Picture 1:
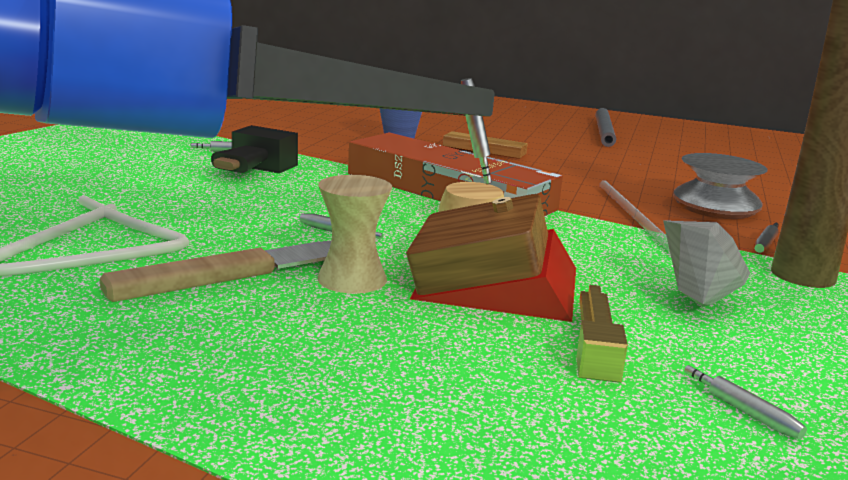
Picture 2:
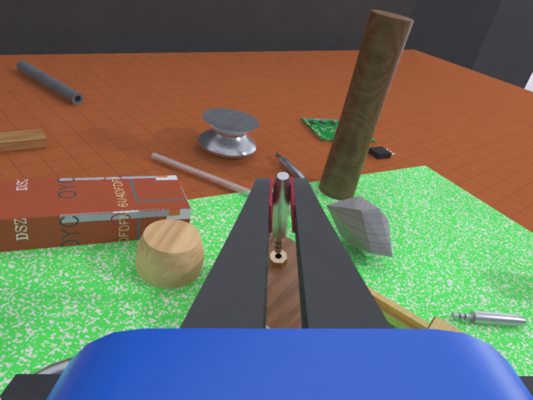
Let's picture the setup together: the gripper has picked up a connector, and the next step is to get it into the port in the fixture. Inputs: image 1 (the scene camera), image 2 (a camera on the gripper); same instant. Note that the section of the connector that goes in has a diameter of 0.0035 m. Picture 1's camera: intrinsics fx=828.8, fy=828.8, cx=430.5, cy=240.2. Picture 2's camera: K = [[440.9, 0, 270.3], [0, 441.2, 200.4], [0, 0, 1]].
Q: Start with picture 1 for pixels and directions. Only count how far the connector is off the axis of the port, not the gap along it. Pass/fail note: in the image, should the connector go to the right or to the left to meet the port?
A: To the right

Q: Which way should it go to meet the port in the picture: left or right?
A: Right

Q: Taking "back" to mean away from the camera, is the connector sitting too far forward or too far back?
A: too far forward

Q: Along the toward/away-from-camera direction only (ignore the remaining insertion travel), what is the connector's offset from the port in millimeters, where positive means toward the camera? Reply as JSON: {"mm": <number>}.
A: {"mm": 2.2}

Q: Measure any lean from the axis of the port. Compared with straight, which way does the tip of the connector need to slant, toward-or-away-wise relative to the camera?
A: Toward the camera

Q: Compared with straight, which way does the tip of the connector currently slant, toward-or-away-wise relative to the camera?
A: Away from the camera

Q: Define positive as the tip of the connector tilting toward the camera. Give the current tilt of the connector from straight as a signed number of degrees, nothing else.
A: -2
